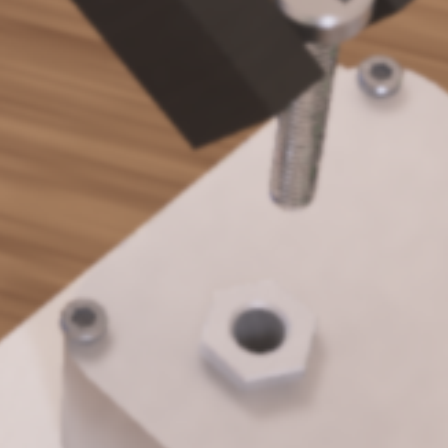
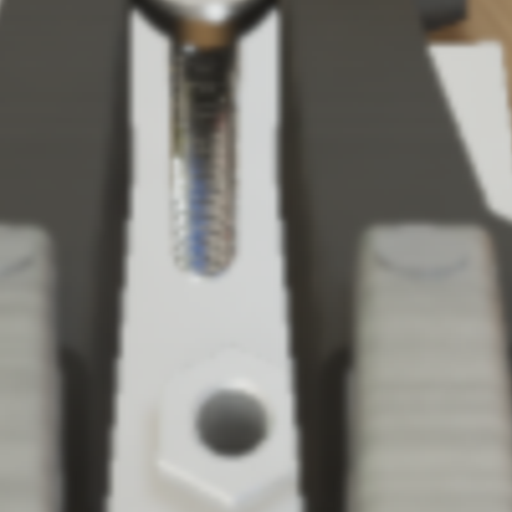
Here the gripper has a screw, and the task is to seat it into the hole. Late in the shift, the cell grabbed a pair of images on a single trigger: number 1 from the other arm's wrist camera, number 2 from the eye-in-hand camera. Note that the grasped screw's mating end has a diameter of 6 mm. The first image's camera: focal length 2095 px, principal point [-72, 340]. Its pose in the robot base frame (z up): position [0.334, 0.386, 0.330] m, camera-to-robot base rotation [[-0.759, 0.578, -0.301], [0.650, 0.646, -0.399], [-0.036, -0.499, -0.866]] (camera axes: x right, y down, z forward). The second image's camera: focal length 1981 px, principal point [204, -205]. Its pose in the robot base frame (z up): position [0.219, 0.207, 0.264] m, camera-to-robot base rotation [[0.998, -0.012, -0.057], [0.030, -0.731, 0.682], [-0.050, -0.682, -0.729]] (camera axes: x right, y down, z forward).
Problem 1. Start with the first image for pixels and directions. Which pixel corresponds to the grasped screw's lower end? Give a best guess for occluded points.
[292, 193]
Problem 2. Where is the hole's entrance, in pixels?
[259, 328]
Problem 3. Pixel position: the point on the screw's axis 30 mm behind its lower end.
[312, 53]
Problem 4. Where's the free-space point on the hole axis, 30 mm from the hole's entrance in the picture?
[283, 210]
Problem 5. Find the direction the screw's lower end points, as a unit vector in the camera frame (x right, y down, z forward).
[0.07, 0.47, 0.88]
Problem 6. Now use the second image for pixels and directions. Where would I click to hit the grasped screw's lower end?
[204, 253]
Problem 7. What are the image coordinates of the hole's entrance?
[231, 419]
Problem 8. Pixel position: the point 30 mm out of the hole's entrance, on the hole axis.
[218, 269]
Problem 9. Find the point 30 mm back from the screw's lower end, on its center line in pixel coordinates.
[204, 57]
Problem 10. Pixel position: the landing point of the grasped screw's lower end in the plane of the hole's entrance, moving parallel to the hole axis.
[220, 419]
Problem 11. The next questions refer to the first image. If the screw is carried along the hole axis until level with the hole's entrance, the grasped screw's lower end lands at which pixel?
[265, 323]
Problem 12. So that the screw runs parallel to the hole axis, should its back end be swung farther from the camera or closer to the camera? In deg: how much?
Farther, 2°
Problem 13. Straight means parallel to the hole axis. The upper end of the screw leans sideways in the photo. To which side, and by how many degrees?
Left, 2°
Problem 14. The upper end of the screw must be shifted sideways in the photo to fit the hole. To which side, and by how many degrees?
Right, 2°
